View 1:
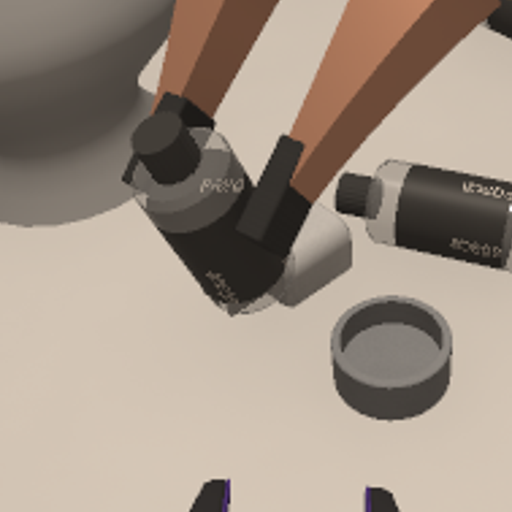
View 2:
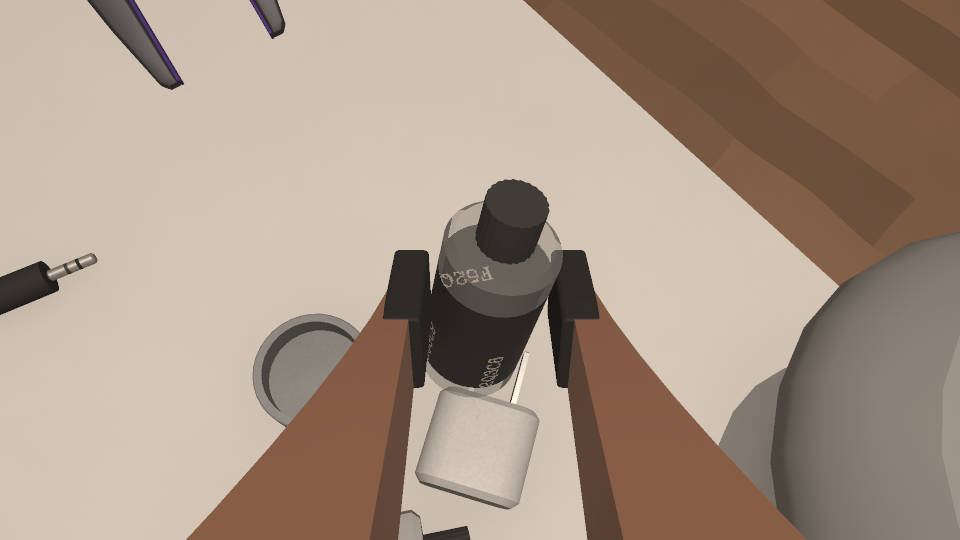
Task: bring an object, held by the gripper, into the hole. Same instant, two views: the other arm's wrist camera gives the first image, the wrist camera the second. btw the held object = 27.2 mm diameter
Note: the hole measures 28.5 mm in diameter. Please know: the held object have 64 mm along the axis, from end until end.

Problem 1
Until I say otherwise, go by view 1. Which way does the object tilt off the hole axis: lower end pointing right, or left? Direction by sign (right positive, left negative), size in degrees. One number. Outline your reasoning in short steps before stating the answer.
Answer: Lower end at (253, 277)
50 mm back along its center line: (180, 169)
If it were straight, that would be at (229, 137)
The difference has a component of 49.8 px left
At about 3.97 px/mm, that's 49.8 / 3.97 = 12.5 mm
Its upper end leans asin(12.5 / 50) = 14° that way, so its lower end points right
Answer: 14

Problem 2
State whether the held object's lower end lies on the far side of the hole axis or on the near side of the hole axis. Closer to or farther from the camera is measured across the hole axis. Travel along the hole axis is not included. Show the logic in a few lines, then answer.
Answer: View 1: lower end at (253, 277), hole at (391, 338)
View 2: lower end at (467, 356), hole at (312, 369)
Let g be the gap along the axis, d the offset away from view 1's camera, and s the offset to the right in view 1
s ≈ -36.8 mm
In view 1 it looks 18.5 mm out along the axis: 0.66 g + 0.75 d + 0.08 s = 18.5
In view 2 it looks -23.0 mm out along the axis: 0.28 g - 0.96 d + 0.05 s = -23.0
Solving: g = 5.6 mm, d = 23.7 mm
Answer: Far side

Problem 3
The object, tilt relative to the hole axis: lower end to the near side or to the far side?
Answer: Far side

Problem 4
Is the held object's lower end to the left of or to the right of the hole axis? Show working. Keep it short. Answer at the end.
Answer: Lower end at (253, 277), hole at (391, 338)
Gap along the axis ≈ 5.8 mm
Pushed straight in, it lands at (255, 291)
Its miss has a component of 130.1 px left
Scale that way ≈ 3.53 px/mm
Offset = 130.1 / 3.53 = 36.9 mm
Answer: Left
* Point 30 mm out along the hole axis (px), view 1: (389, 260)
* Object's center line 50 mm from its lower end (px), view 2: (503, 245)
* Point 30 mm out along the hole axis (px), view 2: (292, 342)
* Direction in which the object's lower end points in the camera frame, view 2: [-0.18, 0.59, 0.79]
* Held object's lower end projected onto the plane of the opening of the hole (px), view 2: (466, 361)

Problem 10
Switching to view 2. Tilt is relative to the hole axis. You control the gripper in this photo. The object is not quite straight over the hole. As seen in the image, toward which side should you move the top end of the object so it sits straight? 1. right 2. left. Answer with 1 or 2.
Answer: 2

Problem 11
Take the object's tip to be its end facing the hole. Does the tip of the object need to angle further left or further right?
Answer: Further right

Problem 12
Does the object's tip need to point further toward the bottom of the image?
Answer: No

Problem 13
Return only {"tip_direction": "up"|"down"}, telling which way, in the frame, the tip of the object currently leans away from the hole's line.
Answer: {"tip_direction": "down"}
